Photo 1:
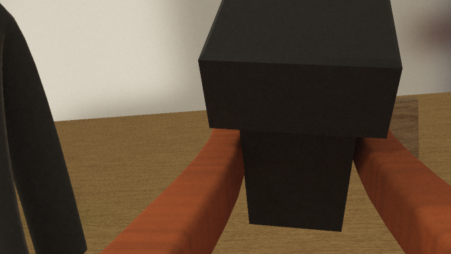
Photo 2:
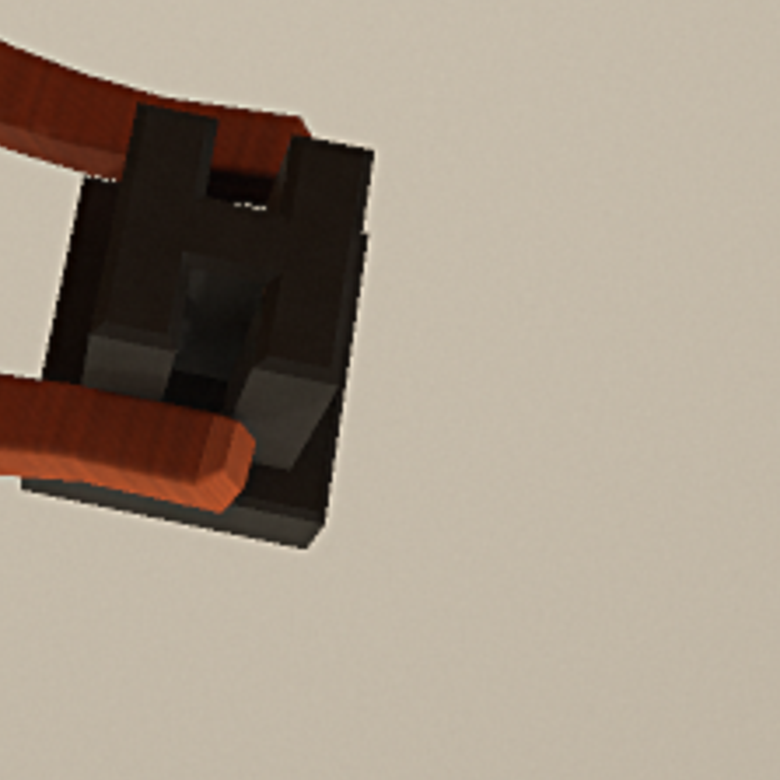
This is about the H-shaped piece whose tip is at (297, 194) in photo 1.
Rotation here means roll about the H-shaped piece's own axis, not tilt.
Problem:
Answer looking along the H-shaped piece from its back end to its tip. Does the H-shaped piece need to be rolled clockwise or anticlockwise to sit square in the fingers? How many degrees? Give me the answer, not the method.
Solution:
5.7 degrees anticlockwise
